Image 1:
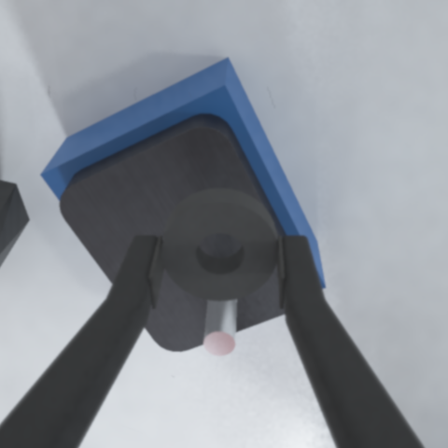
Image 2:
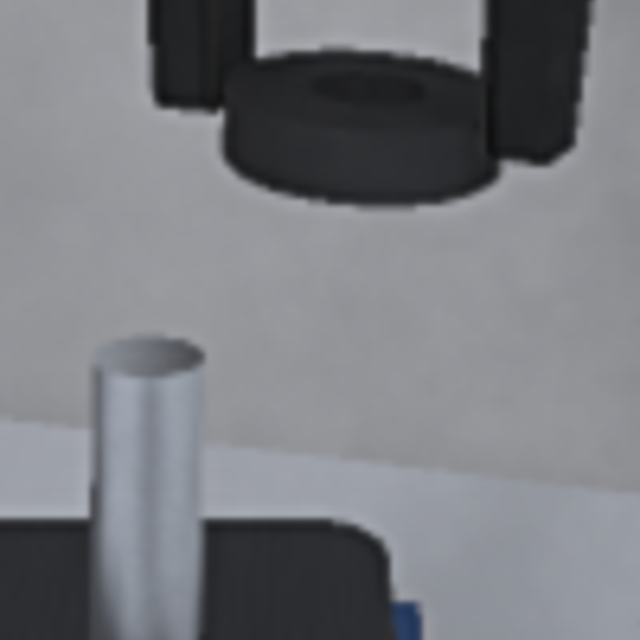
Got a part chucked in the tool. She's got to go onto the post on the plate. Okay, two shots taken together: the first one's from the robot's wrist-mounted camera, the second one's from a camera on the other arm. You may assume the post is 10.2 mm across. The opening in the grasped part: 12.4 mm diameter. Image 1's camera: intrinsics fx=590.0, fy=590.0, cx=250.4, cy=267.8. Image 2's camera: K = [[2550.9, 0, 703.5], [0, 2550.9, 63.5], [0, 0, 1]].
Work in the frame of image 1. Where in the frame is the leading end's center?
x=220, y=238
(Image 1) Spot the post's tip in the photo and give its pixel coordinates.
x=219, y=343
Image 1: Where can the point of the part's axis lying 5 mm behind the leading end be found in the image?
x=220, y=247
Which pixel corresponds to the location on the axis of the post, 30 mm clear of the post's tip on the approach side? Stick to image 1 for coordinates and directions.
x=214, y=415
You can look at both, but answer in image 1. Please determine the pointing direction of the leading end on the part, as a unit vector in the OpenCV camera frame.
[-0.04, -0.55, 0.83]
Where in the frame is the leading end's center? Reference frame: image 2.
x=363, y=161
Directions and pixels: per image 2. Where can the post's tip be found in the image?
x=148, y=356
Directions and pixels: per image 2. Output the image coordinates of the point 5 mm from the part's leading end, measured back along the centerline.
x=366, y=116
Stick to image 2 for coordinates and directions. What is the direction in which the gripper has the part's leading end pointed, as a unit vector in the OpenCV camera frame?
[-0.10, 0.96, 0.27]
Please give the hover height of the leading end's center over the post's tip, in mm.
7 mm
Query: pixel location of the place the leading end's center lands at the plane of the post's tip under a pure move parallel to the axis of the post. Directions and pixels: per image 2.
x=360, y=225
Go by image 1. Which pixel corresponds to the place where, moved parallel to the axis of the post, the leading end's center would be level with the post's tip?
x=221, y=225
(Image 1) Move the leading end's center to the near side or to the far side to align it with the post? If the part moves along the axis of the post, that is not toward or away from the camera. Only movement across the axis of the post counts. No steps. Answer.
Far side
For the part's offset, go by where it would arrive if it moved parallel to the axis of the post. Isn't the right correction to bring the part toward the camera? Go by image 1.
No
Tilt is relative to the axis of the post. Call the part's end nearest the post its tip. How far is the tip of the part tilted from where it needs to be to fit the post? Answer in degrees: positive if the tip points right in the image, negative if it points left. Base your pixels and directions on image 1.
-2°
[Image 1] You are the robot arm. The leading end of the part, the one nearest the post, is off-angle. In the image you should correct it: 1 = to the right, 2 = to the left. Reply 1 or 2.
1
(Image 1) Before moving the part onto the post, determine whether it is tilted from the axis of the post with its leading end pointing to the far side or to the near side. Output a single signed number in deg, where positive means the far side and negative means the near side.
0
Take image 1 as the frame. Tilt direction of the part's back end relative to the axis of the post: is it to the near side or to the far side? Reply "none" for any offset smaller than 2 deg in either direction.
none
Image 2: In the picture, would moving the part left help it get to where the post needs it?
Yes
